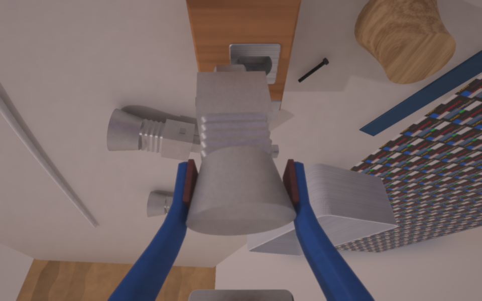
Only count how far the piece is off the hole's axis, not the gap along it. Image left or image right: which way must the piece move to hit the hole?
Image right
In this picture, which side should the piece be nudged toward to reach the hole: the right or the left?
It should be nudged toward the right.
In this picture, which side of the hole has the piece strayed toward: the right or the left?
It has strayed toward the left.
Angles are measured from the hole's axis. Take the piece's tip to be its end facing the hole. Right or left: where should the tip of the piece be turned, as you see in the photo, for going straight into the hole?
right
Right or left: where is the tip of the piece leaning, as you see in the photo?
left
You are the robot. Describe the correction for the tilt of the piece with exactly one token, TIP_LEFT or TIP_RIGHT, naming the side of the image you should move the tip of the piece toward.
TIP_RIGHT
